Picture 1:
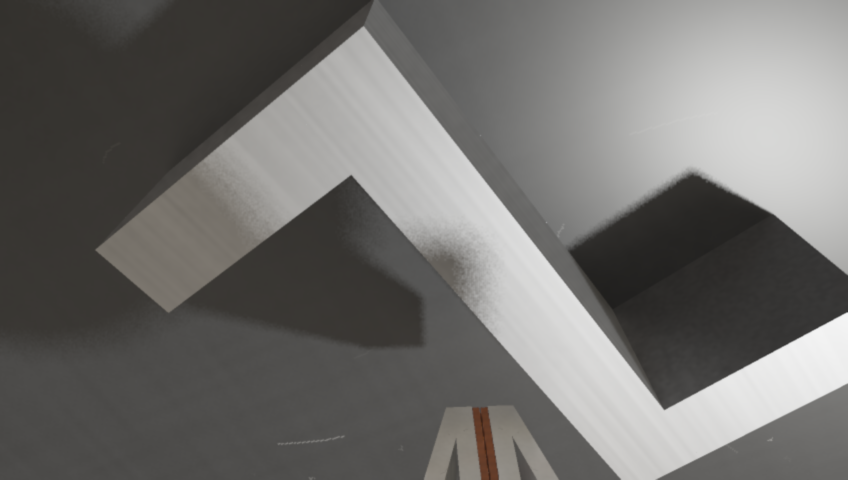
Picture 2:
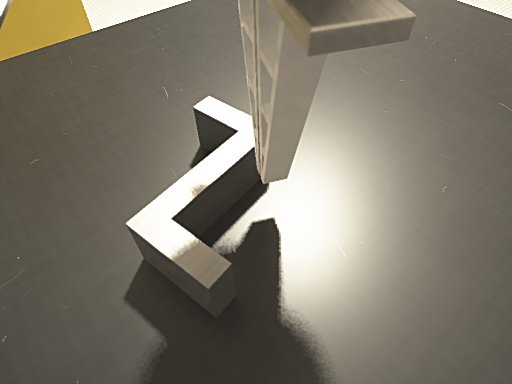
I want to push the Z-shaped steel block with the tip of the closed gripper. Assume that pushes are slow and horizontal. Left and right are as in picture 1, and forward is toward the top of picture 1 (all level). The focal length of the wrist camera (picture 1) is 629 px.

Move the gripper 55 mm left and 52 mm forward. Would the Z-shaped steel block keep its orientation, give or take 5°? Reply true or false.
false
